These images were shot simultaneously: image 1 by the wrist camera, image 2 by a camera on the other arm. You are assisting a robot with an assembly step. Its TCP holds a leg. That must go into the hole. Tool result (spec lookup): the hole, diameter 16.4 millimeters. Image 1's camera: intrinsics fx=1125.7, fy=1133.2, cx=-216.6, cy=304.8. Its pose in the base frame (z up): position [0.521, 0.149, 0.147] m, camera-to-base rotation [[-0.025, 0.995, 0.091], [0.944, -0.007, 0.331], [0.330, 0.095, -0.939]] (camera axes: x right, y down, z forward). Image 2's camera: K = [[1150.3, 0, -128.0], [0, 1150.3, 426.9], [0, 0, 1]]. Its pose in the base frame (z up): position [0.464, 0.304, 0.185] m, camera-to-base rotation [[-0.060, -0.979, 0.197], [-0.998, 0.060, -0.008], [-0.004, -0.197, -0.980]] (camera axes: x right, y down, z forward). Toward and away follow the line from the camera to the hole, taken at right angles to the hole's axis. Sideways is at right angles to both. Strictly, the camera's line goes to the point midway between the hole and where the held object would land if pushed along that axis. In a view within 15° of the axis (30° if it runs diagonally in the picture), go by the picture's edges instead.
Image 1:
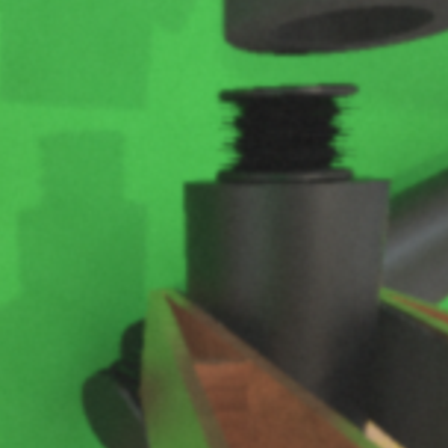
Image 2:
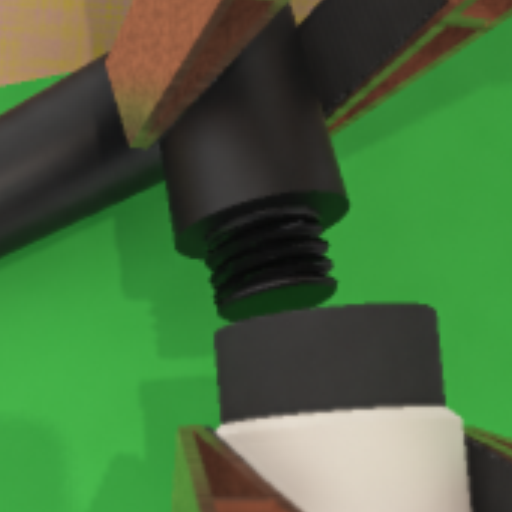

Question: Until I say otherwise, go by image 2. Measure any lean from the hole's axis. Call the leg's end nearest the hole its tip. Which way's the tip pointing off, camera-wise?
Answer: Toward the camera.
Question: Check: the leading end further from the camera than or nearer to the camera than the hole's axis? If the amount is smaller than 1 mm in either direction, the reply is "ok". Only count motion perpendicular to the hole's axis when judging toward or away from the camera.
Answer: Further
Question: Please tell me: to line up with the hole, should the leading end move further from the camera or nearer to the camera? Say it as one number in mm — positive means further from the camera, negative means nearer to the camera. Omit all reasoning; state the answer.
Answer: -9
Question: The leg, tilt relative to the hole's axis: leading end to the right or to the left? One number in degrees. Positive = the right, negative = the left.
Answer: 7
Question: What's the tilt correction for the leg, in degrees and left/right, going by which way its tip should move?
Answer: 7° left
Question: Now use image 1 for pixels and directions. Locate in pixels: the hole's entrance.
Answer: (348, 27)
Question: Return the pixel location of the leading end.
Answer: (286, 87)
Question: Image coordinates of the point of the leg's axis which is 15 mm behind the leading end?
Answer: (282, 215)
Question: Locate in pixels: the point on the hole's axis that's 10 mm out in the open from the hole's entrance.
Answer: (351, 119)
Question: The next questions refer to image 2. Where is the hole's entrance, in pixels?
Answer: (321, 321)
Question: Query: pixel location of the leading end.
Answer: (277, 304)
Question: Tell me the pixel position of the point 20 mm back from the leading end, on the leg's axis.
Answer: (246, 165)
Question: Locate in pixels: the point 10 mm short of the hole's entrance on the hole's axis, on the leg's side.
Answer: (314, 241)
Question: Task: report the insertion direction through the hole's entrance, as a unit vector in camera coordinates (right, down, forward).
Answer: [0.06, 1.00, -0.07]
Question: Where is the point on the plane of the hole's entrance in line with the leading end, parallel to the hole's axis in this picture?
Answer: (279, 335)
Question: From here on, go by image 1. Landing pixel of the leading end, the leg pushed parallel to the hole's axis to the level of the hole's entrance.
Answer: (285, 52)
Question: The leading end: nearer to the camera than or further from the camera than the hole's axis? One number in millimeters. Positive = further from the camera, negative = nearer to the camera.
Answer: 8
